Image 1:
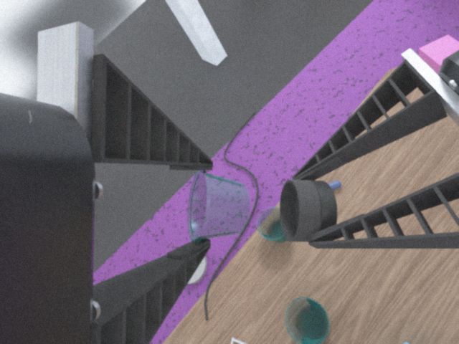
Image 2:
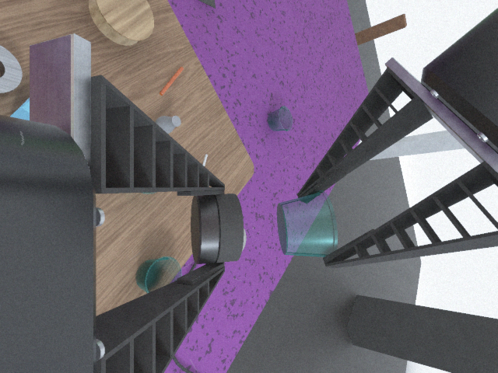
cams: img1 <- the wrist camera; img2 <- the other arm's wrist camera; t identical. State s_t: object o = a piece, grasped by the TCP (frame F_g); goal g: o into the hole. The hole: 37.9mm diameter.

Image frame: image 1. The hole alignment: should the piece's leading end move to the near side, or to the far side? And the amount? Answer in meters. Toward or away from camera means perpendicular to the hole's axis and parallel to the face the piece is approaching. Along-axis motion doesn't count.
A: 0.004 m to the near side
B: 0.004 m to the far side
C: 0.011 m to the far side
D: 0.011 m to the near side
A
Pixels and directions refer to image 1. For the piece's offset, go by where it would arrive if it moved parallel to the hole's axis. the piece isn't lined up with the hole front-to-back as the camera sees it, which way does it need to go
forward, toward the camera
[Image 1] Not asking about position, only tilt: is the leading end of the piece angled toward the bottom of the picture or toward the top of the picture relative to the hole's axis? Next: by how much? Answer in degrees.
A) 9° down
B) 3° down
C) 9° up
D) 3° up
B
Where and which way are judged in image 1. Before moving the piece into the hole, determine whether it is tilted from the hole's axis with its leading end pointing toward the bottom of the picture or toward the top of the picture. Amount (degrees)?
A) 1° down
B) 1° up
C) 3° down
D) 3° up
C
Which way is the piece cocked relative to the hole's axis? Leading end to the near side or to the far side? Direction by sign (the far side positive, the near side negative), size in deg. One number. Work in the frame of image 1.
15
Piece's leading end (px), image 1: (238, 208)
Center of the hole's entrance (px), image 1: (288, 210)
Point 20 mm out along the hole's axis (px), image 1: (259, 209)
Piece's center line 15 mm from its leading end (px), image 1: (217, 206)
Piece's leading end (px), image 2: (281, 228)
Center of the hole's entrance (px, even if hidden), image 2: (234, 226)
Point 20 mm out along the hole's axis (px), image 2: (264, 225)
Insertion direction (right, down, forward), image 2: [-0.95, 0.00, -0.31]
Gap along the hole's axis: 0.033 m
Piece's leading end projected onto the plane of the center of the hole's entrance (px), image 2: (232, 231)
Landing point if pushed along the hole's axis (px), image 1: (286, 209)
